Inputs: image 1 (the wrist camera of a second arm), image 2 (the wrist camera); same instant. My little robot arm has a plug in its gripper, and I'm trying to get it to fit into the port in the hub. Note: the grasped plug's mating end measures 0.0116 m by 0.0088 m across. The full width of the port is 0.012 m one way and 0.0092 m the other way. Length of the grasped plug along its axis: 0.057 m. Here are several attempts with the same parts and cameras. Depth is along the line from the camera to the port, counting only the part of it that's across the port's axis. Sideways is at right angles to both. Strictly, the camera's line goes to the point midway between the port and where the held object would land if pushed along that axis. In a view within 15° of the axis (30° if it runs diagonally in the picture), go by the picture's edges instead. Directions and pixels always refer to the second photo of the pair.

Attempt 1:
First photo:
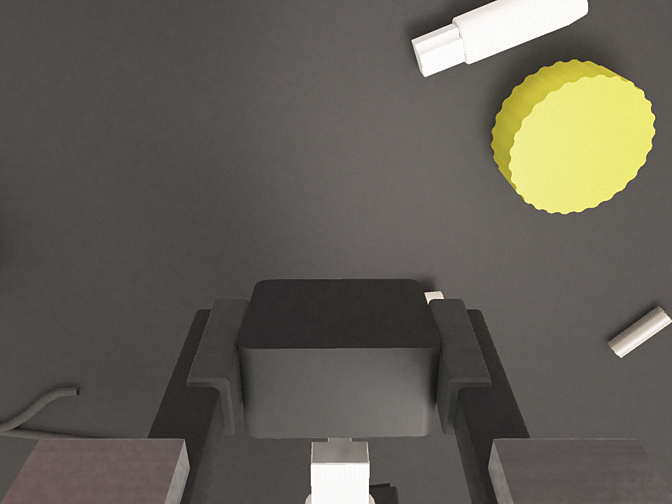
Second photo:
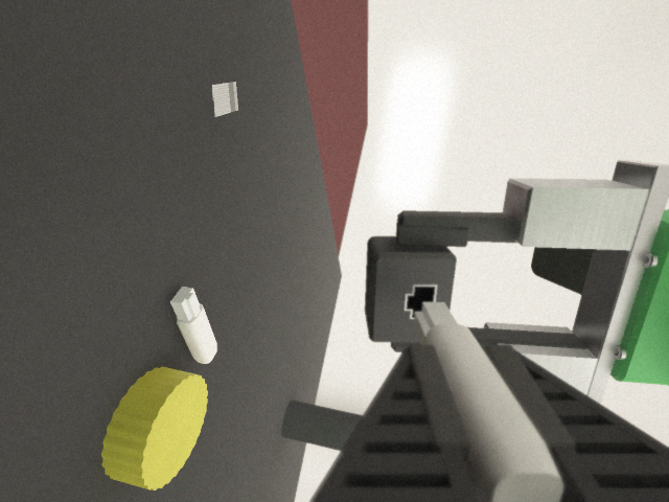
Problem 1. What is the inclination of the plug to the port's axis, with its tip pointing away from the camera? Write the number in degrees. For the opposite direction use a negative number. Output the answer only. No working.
0
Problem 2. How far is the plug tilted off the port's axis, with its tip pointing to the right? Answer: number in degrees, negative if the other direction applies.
0
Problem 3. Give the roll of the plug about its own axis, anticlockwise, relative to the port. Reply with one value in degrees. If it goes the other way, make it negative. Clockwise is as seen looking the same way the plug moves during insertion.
0
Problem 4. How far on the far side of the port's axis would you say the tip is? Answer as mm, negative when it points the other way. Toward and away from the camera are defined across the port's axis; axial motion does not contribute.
0.0
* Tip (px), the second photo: [431, 318]
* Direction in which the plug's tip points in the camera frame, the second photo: [0.00, -0.34, 0.94]

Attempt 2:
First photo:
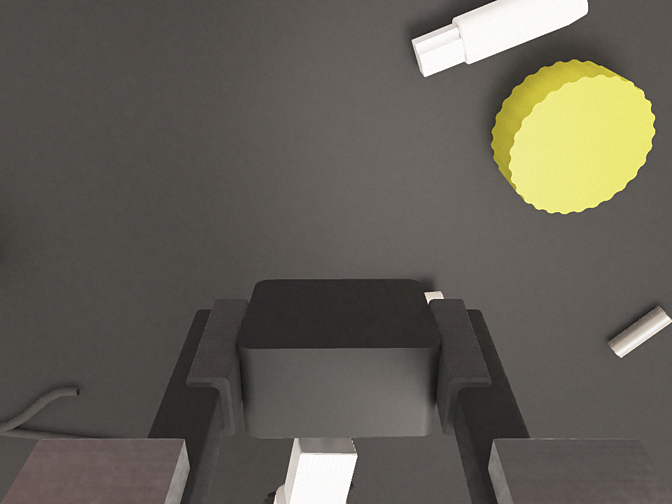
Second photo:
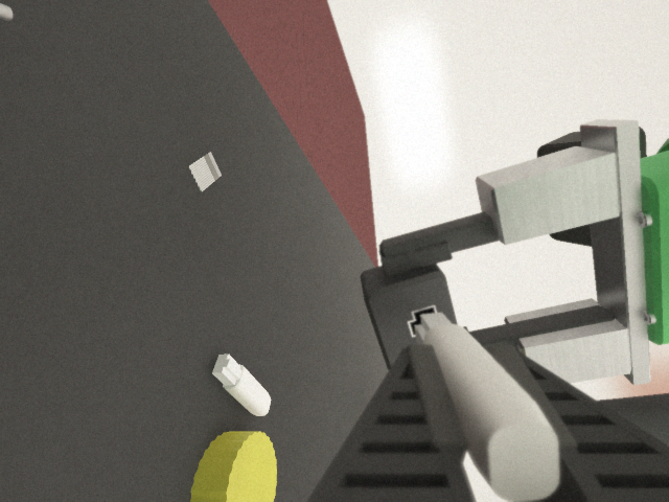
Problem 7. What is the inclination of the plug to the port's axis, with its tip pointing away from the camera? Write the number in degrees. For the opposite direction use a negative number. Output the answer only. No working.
11
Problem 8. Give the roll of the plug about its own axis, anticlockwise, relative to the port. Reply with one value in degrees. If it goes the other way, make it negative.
-11
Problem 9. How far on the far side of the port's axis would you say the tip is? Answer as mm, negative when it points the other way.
-2.7
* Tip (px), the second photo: [432, 330]
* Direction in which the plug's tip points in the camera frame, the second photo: [0.03, -0.14, 0.99]

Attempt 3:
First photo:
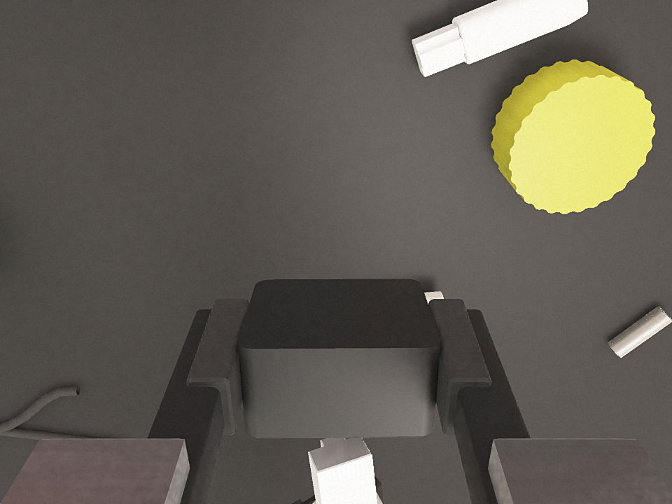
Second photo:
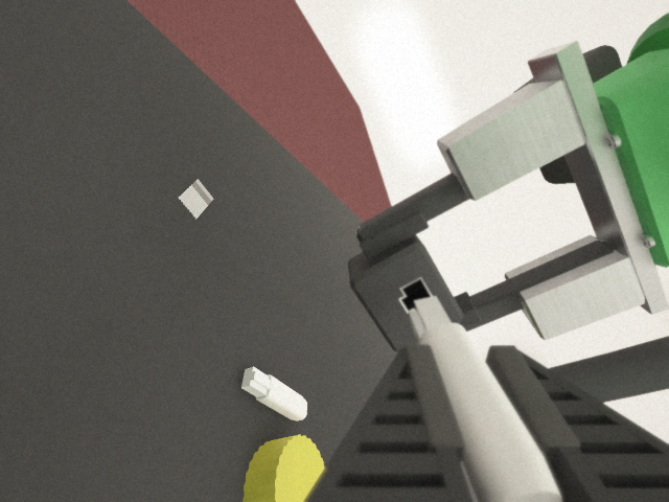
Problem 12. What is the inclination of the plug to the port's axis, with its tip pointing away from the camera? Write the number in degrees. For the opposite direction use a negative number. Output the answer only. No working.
-6
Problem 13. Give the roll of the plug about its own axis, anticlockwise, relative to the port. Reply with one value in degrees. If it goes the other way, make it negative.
-18
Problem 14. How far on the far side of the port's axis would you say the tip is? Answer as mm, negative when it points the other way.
-0.1
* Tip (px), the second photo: [427, 313]
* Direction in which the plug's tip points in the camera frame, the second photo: [-0.05, -0.43, 0.90]

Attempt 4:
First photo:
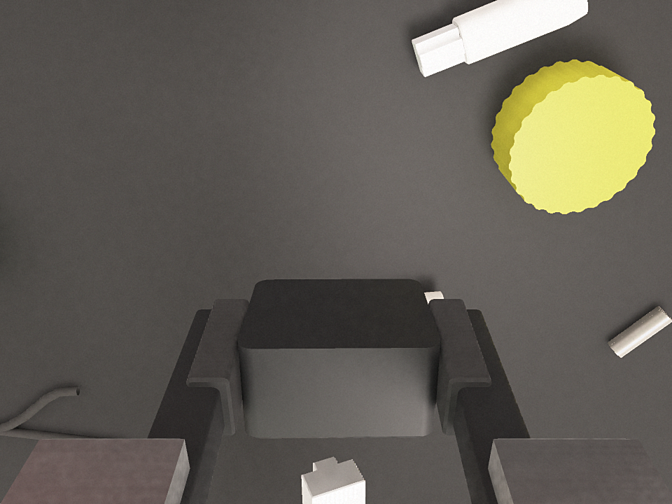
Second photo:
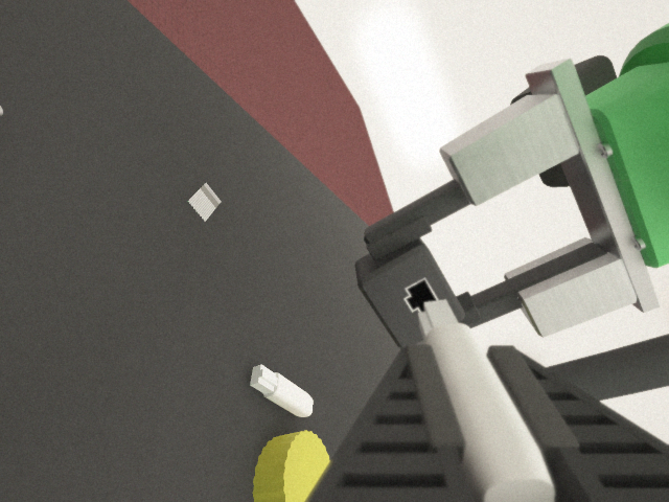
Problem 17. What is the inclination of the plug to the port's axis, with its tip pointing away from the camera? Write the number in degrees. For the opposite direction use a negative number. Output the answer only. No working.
0
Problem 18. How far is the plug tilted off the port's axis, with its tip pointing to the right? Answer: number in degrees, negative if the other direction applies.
3
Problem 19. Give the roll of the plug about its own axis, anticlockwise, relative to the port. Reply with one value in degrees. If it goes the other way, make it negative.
-22
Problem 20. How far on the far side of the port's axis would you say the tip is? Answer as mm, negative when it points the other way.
-1.4
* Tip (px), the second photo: [436, 316]
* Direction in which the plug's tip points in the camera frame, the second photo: [0.04, -0.37, 0.93]

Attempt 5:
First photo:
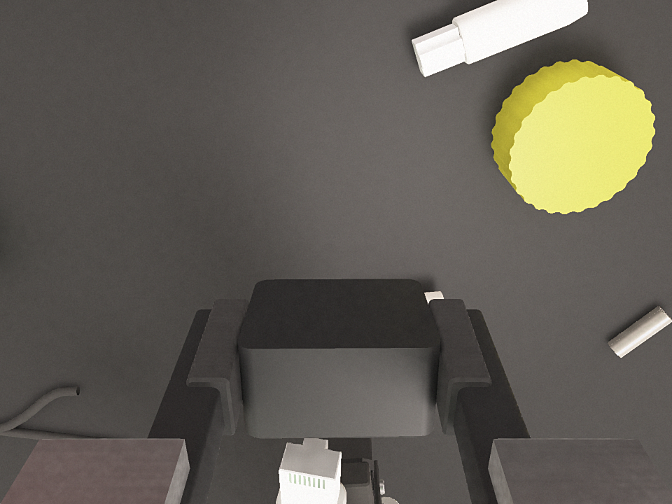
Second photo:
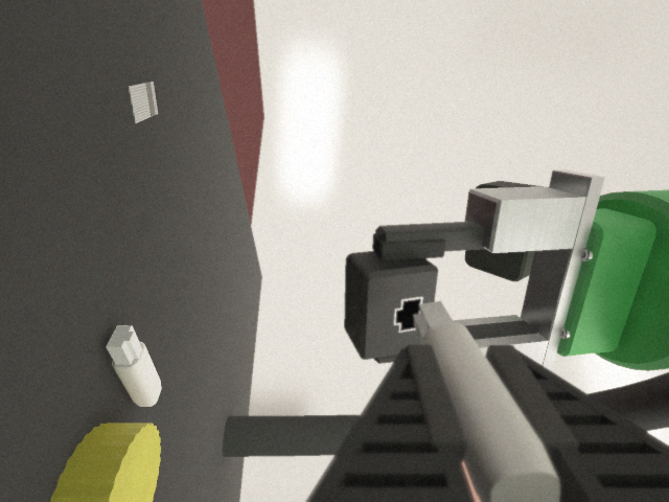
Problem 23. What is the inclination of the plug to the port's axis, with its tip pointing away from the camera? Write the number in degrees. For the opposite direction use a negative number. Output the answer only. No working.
12
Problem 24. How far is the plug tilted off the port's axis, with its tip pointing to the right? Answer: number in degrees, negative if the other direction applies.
11
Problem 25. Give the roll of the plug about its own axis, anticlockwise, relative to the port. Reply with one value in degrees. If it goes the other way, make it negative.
11
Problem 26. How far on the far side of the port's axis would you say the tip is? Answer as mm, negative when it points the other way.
-4.4
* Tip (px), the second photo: [431, 318]
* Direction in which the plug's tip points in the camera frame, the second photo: [0.00, -0.34, 0.94]

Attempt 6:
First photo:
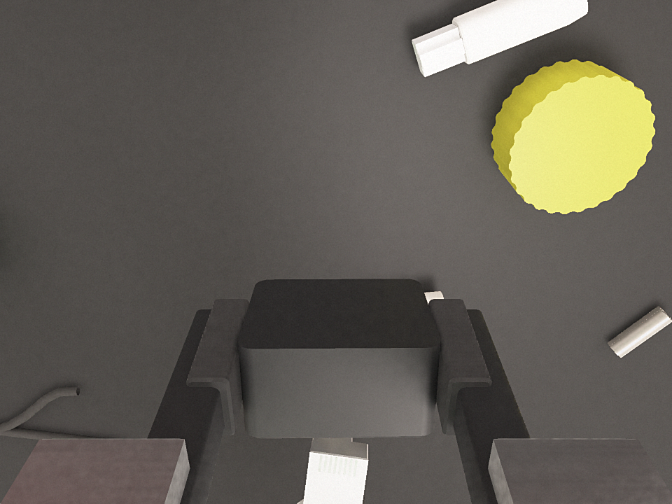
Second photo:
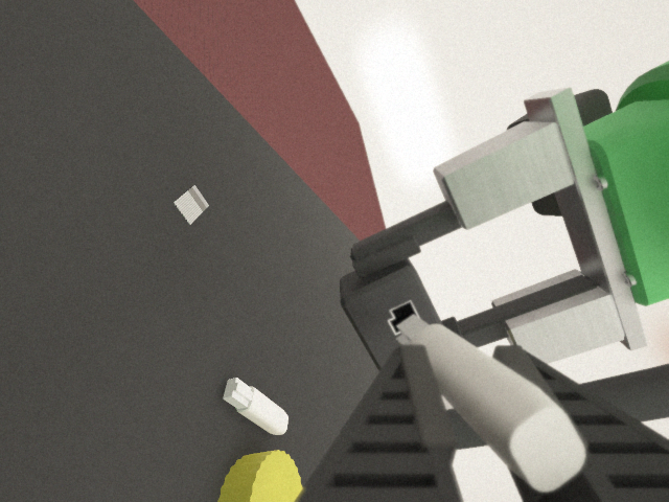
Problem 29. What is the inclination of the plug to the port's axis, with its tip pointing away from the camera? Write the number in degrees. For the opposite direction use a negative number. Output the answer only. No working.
9
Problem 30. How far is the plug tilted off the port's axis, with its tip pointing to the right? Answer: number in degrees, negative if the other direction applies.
-13
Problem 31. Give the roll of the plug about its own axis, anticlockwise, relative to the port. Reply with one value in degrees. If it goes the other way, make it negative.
4
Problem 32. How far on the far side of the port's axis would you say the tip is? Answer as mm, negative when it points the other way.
0.0
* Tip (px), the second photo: [414, 334]
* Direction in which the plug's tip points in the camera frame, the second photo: [-0.15, -0.09, 0.98]
